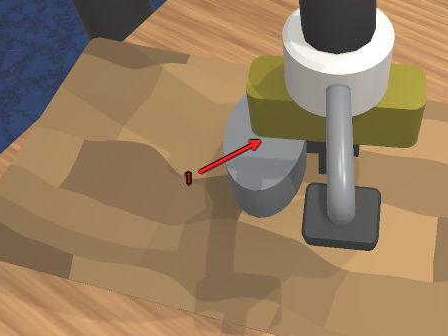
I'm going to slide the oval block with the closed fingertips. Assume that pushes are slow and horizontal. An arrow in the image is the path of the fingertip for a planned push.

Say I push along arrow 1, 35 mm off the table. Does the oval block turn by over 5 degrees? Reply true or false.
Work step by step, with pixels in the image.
The push goes from (200, 171) to (258, 141).
In the image, it goes mostly right.
The center of mass is at (267, 148). Projected to the push's height, it's at (265, 138).
The push's line passes through the center of mass.
Pushing right, through the center of mass, slides it with almost no turn.
Answer: false
